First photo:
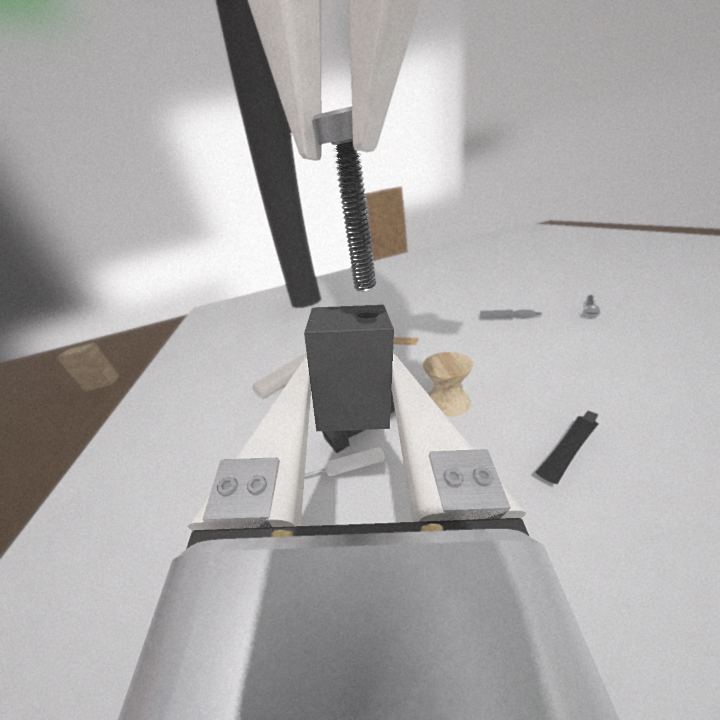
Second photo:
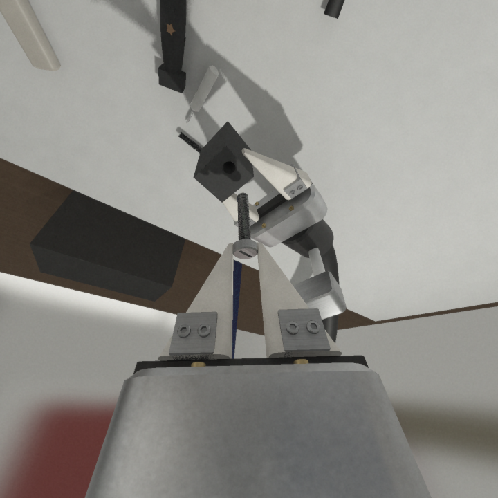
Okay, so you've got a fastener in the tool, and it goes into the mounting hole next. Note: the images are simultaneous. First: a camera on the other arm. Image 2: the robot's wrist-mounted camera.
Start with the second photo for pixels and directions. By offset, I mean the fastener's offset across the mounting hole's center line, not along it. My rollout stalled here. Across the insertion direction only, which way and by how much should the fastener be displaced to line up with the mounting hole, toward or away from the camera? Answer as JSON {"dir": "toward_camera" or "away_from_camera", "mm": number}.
{"dir": "toward_camera", "mm": 12.7}
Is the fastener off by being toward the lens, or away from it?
Away from the lens, 12.7 mm.
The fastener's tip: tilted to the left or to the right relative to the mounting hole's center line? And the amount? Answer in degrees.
1° left
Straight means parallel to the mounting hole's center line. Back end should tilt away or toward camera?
toward
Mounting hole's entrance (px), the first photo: (366, 313)
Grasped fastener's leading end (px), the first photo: (365, 286)
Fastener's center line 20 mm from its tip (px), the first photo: (356, 225)
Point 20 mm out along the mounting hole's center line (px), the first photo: (366, 264)
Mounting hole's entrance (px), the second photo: (229, 168)
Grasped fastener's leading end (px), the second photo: (242, 196)
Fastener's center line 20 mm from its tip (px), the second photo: (243, 218)
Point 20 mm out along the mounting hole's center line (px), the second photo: (228, 183)
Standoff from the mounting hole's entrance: 15.3 mm
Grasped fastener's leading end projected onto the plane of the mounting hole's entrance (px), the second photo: (242, 184)
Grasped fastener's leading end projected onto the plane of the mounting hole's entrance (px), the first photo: (365, 328)
